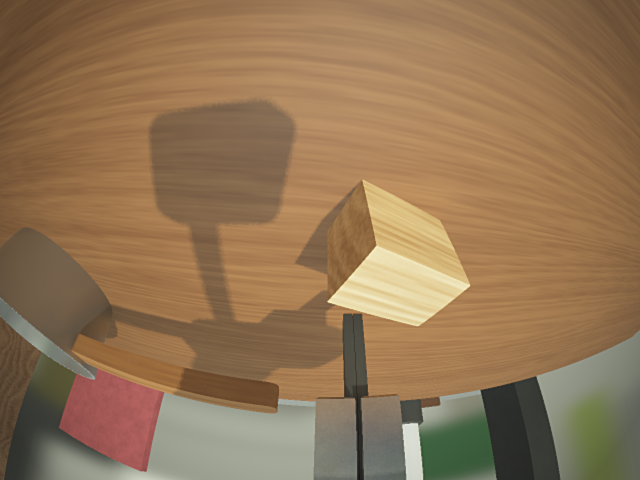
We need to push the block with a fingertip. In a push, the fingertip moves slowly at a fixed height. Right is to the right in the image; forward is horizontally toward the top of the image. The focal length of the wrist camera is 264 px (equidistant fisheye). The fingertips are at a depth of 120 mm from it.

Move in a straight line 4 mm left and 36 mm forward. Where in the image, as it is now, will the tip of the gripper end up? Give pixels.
[349, 268]

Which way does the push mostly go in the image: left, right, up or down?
up

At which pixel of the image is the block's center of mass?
[393, 255]

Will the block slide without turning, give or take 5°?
No
